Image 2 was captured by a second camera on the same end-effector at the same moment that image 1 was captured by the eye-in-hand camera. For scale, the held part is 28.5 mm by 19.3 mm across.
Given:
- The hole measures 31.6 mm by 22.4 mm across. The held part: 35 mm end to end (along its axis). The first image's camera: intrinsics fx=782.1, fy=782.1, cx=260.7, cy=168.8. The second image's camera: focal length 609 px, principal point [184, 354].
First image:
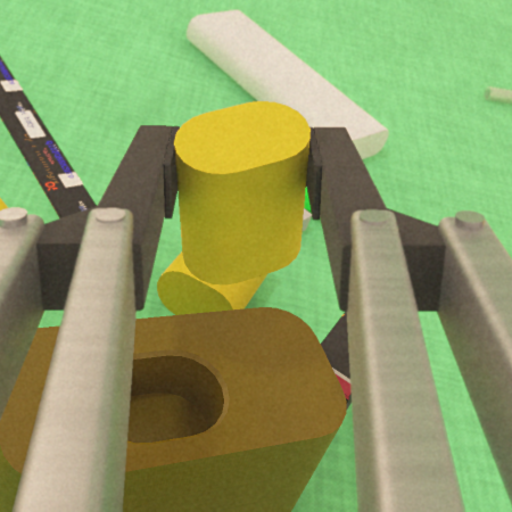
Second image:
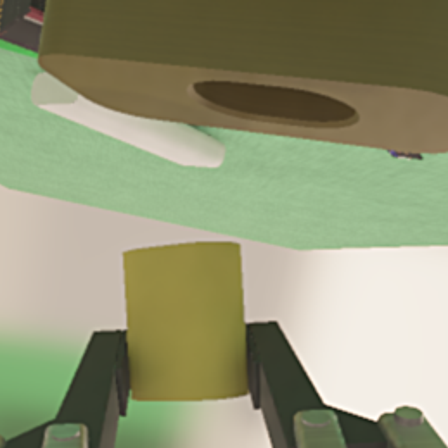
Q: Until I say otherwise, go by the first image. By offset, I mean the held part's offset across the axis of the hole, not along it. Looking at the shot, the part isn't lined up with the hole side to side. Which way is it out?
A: Right
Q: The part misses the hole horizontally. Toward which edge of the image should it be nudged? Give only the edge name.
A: left
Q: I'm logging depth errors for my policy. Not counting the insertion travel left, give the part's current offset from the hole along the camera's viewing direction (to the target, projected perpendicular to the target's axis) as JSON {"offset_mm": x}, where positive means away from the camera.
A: {"offset_mm": 24.5}
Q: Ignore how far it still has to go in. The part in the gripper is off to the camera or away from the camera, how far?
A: Away from the camera, 24.5 mm.
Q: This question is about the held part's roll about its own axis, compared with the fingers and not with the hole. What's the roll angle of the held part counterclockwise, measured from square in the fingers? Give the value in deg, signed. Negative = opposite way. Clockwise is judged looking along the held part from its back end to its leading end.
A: 22
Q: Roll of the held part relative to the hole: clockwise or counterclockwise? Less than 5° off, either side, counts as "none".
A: none
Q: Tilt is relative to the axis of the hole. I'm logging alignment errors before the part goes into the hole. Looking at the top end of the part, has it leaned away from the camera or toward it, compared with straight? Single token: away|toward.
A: toward
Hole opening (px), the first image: [159, 394]
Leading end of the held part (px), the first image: [242, 246]
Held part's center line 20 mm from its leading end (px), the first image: [242, 186]
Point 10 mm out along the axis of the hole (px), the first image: [168, 367]
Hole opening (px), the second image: [271, 106]
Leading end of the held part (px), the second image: [180, 249]
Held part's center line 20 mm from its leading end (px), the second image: [185, 334]
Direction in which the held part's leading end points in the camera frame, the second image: [-0.06, -1.00, -0.04]
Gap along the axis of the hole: 29.5 mm
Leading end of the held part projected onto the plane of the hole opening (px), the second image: [206, 120]
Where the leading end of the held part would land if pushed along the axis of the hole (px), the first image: [212, 328]
